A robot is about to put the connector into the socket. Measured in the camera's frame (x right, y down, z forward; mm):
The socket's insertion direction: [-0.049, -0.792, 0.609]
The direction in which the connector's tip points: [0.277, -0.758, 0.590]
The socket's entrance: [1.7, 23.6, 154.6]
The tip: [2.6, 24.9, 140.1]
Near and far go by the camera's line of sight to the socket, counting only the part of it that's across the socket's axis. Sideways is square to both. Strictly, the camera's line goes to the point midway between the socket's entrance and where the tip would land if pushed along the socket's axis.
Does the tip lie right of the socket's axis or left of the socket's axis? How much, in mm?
0.9 mm right

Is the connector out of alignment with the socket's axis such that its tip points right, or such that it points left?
Right

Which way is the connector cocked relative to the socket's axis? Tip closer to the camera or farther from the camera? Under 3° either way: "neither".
neither

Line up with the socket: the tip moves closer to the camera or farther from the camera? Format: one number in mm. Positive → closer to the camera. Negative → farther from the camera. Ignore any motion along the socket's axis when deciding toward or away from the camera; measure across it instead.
-10.7
